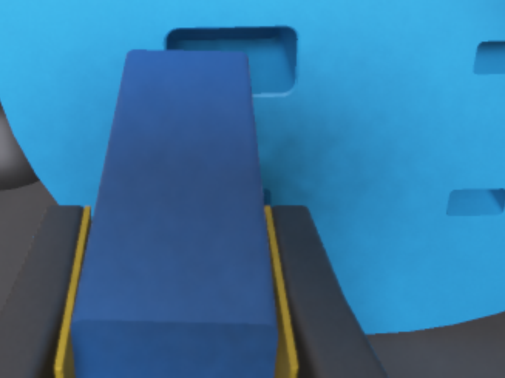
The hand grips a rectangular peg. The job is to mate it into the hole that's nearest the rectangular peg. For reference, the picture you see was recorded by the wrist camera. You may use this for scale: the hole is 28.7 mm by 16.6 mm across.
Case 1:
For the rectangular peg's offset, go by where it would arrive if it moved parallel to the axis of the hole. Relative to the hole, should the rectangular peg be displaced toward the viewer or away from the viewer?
Toward the viewer

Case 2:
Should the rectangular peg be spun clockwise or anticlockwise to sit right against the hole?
anticlockwise

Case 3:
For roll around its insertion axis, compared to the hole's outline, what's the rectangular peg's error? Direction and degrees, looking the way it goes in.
Clockwise 2°

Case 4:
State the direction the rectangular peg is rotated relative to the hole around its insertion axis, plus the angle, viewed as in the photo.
clockwise, 2°

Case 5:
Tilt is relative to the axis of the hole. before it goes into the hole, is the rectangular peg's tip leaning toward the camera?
yes

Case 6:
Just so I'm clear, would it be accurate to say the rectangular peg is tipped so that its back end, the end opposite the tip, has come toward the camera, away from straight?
No

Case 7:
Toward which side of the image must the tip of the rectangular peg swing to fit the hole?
Left

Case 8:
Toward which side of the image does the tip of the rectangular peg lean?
Right

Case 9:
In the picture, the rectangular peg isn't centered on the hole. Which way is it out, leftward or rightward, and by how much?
Leftward, 10.1 mm

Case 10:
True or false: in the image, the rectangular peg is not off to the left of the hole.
False

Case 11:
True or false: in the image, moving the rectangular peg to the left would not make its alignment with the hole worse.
False
